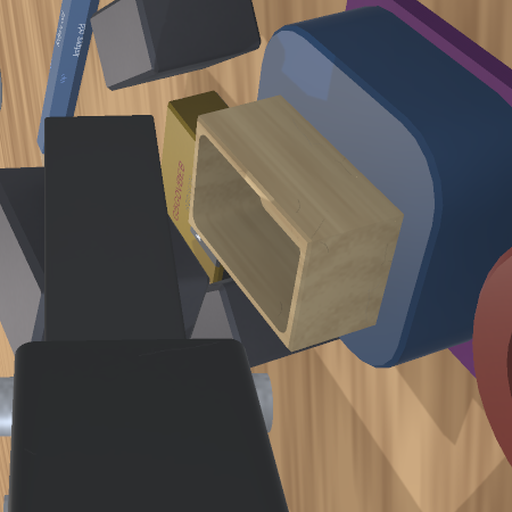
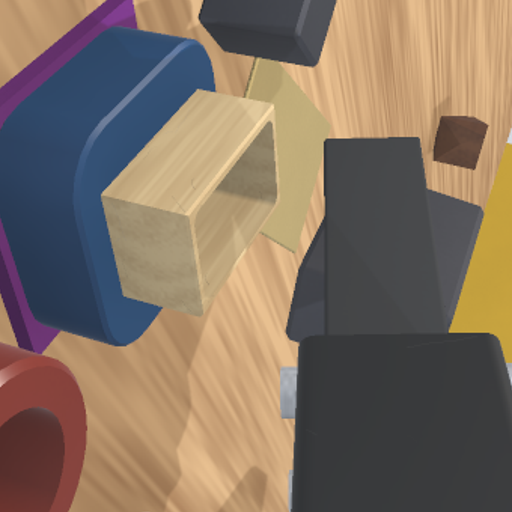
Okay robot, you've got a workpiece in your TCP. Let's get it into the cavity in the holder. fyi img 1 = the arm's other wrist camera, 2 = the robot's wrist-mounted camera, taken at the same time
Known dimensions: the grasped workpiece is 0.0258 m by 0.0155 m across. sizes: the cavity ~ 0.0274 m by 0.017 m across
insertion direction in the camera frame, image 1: [0.93, -0.26, 0.25]
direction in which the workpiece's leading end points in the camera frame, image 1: [0.94, -0.07, 0.33]
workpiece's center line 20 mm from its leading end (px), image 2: (444, 291)
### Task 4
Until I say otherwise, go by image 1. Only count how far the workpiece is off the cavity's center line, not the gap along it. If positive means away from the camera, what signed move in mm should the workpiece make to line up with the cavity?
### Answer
+3.2 mm
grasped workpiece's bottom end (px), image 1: (160, 261)
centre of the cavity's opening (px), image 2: (239, 208)
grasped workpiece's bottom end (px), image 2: (317, 247)
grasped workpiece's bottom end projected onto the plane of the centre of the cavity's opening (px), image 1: (253, 234)
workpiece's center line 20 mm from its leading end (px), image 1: (18, 271)
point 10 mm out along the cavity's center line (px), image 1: (177, 249)
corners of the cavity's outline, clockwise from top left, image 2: (272, 116), (277, 200), (205, 305), (193, 217)
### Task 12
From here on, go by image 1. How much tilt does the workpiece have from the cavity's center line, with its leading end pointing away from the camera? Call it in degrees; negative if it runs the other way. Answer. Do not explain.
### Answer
5
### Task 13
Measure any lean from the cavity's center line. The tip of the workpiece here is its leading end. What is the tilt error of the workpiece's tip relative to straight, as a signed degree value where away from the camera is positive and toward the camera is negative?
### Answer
+5°
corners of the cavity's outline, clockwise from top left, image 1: (200, 129), (302, 244), (284, 338), (191, 221)
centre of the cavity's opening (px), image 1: (241, 231)
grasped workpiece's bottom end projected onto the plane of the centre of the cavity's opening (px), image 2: (232, 227)
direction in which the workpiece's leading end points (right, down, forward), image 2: [-0.94, -0.33, 0.11]
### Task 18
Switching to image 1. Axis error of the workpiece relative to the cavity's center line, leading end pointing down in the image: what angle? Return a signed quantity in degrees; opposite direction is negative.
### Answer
11
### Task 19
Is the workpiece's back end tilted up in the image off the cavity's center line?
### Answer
yes
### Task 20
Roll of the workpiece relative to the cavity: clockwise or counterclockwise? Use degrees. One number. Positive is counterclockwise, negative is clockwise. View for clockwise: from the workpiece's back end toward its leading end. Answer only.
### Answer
0
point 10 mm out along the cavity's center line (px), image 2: (299, 222)
